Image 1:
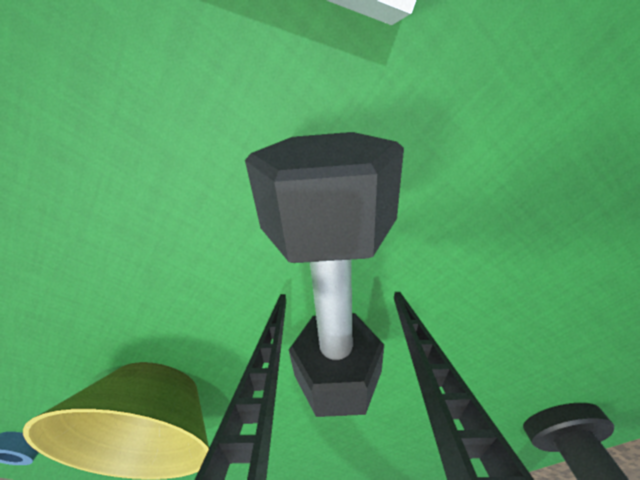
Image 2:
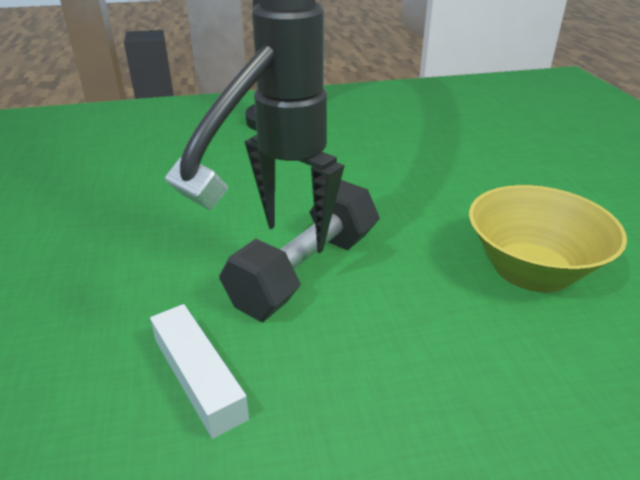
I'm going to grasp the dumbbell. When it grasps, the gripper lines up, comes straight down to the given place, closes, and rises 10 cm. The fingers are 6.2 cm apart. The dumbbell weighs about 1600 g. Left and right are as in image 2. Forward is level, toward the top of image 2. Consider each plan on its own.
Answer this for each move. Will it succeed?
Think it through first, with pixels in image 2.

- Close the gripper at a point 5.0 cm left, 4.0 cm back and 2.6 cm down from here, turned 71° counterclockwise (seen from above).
Open fingertips: [213, 295] and [271, 274]
Their height above the table: 1.6 cm
Way in: a finger hits the dumbbell at [274, 254].
Answer: No

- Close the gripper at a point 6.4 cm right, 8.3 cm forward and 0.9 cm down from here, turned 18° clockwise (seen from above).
Open fingertips: [338, 192] and [369, 216]
Their height above the table: 3.3 cm
Way in: a finger hits the dumbbell at [368, 206].
Answer: No
